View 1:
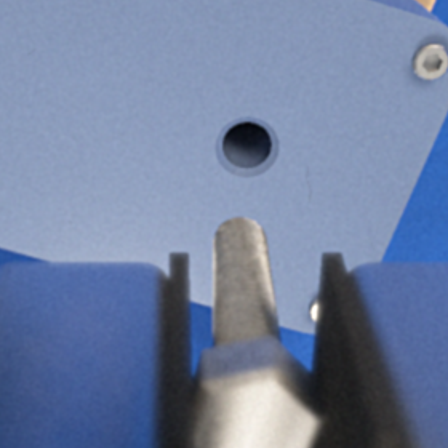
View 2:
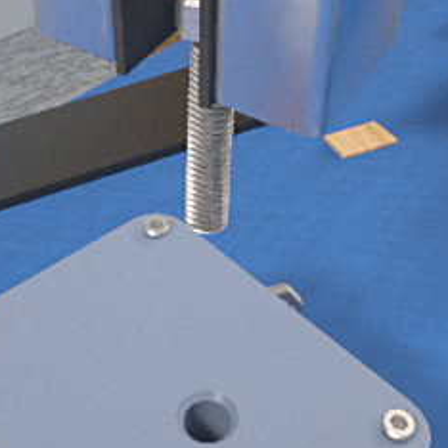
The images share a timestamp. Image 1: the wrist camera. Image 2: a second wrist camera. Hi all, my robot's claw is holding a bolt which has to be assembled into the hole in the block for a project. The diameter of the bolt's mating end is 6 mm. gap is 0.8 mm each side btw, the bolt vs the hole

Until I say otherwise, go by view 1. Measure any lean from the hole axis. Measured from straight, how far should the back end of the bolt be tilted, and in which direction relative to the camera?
2°, away from the camera
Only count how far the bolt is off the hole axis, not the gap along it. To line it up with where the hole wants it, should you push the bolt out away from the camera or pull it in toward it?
Push out
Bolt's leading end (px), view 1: (239, 240)
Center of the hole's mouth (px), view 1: (247, 147)
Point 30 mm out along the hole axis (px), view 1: (256, 233)
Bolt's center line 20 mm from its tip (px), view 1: (246, 329)
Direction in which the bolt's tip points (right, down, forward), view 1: [0.04, -0.36, 0.93]
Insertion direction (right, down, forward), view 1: [0.04, -0.40, 0.91]
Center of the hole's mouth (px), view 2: (207, 416)
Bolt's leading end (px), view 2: (206, 221)
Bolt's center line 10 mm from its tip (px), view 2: (208, 161)
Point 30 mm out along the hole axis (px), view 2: (210, 273)
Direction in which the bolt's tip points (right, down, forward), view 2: [-0.03, 0.90, 0.44]
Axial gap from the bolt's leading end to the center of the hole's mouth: 37 mm
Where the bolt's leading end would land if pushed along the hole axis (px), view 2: (202, 399)
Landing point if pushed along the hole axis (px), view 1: (232, 133)
